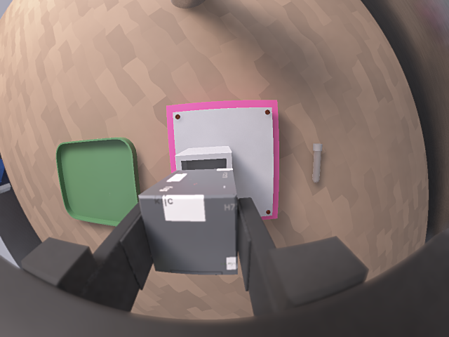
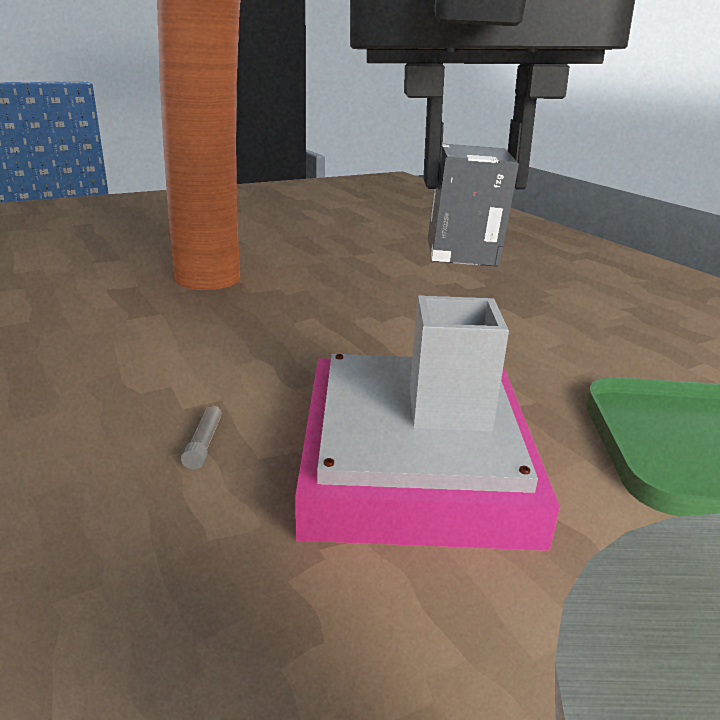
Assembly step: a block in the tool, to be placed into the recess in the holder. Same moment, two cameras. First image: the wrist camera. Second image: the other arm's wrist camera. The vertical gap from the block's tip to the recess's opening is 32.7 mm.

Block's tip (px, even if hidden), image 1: [205, 196]
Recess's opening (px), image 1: [205, 181]
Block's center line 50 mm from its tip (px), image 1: [189, 240]
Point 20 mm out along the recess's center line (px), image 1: [202, 189]
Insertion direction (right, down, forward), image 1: [-0.01, -0.18, 0.98]
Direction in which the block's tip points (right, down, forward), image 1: [0.03, -0.15, 0.99]
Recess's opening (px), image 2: [460, 311]
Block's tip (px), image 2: [461, 253]
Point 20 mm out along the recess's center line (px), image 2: [464, 276]
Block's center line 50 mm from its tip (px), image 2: [477, 154]
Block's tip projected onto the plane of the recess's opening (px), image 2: [455, 311]
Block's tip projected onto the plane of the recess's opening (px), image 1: [208, 181]
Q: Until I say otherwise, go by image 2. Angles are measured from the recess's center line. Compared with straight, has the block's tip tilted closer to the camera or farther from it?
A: Farther from the camera.
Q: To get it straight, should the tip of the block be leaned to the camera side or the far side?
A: Lean it 2° to the camera side.
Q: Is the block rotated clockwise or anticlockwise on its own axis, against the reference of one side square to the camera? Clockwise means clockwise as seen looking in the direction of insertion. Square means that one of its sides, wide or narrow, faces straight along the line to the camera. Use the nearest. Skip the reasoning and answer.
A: Anticlockwise
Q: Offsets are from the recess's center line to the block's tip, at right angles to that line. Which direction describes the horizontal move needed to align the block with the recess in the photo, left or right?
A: Right
